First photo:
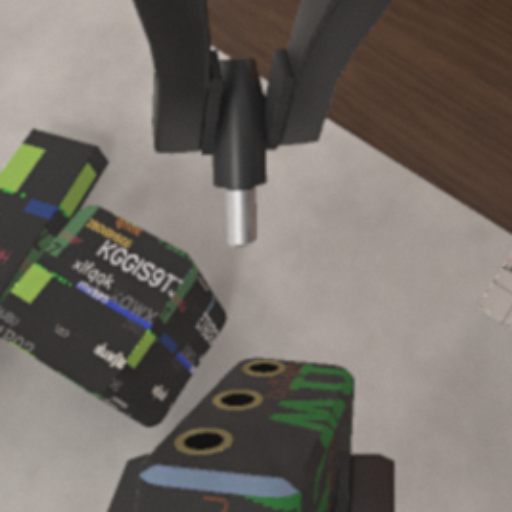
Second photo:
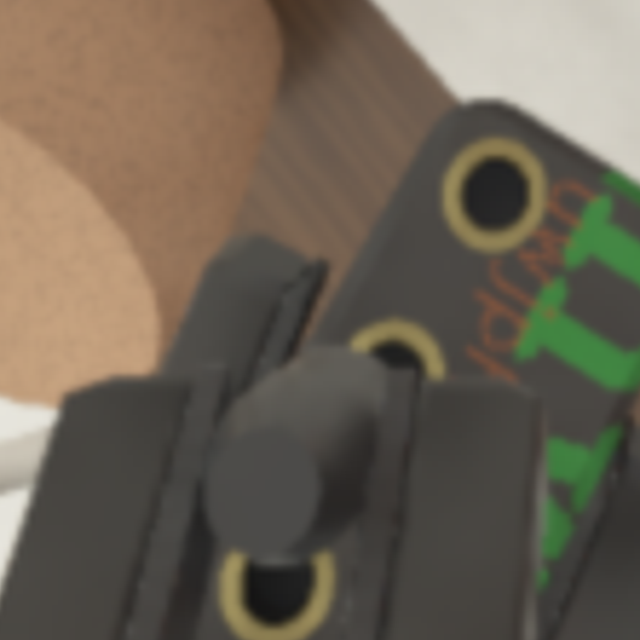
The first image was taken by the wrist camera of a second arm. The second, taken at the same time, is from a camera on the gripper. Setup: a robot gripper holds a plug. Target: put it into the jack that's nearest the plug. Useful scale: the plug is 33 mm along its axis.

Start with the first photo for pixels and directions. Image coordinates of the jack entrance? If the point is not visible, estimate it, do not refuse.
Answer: (237, 399)
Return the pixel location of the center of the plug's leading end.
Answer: (241, 244)
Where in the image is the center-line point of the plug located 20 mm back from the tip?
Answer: (239, 132)
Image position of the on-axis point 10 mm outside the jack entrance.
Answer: (241, 341)
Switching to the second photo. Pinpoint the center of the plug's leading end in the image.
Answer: (359, 403)
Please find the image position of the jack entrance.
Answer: (390, 380)
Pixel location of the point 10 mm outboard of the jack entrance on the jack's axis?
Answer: (386, 387)
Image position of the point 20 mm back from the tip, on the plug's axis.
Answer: (306, 451)
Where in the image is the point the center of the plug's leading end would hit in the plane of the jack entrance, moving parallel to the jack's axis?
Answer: (375, 382)
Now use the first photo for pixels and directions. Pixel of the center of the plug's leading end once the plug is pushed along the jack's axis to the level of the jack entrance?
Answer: (231, 400)
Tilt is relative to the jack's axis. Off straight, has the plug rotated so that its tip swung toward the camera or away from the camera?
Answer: Away from the camera
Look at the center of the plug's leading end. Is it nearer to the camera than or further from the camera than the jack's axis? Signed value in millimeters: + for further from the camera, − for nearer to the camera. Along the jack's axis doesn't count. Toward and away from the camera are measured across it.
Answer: -0.4
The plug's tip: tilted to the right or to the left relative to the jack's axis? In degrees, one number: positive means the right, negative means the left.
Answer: 4.9
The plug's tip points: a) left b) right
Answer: b
